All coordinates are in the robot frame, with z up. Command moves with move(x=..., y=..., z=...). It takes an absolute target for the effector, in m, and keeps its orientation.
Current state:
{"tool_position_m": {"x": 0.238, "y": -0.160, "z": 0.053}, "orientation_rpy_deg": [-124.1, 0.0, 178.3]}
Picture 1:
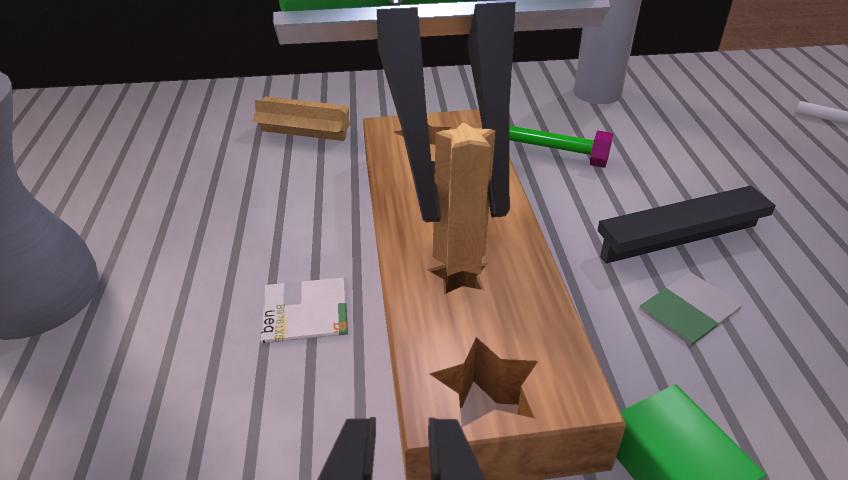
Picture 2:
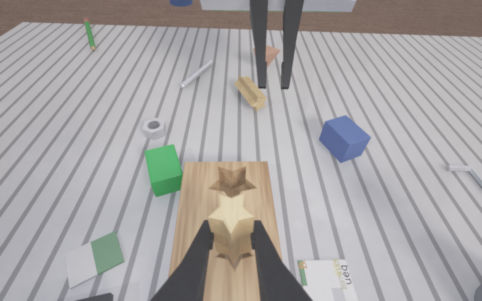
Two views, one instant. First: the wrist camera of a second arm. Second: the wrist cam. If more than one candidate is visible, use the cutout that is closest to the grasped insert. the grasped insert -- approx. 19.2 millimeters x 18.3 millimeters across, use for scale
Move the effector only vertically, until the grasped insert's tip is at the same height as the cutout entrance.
move(x=0.238, y=-0.160, z=0.048)
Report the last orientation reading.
[-124.1, 0.0, 178.3]
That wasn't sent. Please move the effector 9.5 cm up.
move(x=0.238, y=-0.160, z=0.148)
